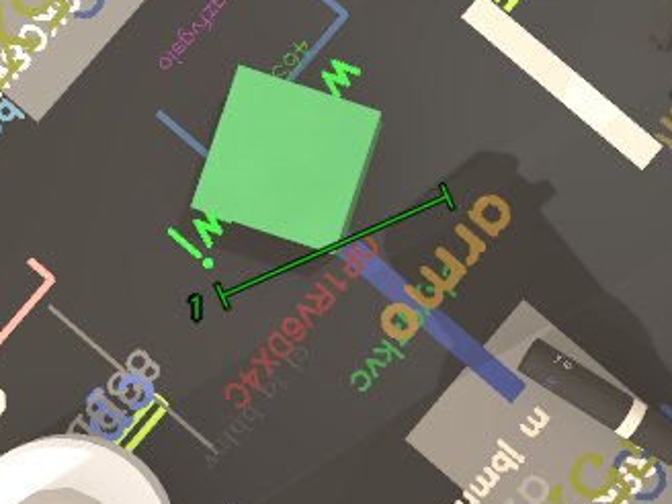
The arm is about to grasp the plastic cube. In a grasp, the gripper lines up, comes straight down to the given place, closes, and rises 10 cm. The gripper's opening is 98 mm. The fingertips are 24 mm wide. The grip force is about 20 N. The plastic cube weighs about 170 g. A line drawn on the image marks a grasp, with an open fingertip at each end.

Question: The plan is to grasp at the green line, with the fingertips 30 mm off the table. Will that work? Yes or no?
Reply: No
